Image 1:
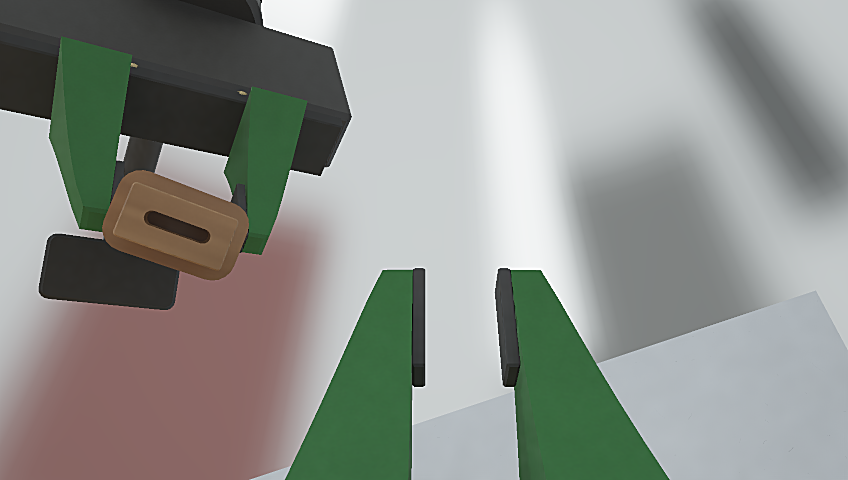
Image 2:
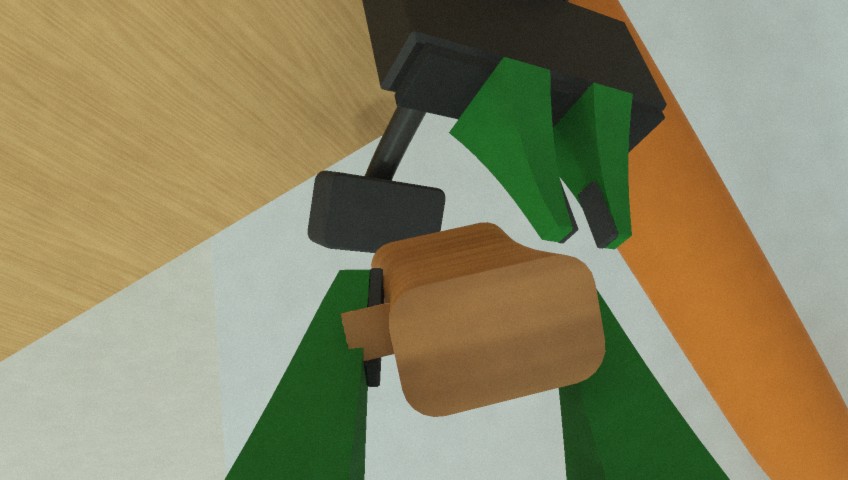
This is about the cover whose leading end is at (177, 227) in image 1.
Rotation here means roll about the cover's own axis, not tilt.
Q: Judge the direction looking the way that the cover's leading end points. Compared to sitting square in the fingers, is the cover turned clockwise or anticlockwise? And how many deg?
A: 11.6 deg anticlockwise

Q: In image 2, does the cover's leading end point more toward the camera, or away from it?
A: away

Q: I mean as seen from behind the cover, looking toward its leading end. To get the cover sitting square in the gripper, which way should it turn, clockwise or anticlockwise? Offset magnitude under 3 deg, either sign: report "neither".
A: clockwise

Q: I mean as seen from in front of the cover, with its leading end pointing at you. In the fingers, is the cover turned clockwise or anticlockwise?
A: clockwise

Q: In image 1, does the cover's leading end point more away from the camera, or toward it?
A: toward

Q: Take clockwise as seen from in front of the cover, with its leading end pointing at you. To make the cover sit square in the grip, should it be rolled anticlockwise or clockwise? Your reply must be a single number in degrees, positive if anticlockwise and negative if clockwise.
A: +11.6
